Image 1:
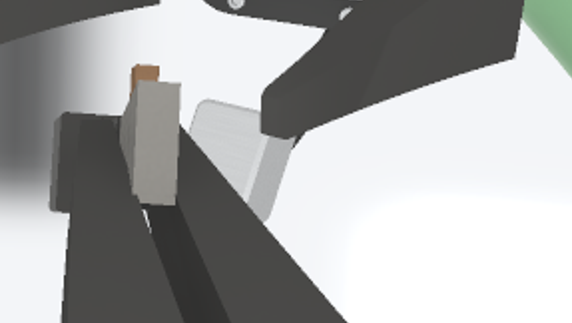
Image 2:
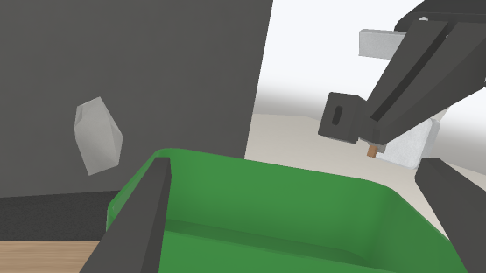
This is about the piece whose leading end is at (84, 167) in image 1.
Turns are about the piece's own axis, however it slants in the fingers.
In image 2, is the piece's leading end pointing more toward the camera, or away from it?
Toward

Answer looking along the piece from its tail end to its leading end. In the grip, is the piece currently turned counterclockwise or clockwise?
Clockwise

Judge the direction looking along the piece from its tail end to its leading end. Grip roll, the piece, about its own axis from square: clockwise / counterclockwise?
Clockwise
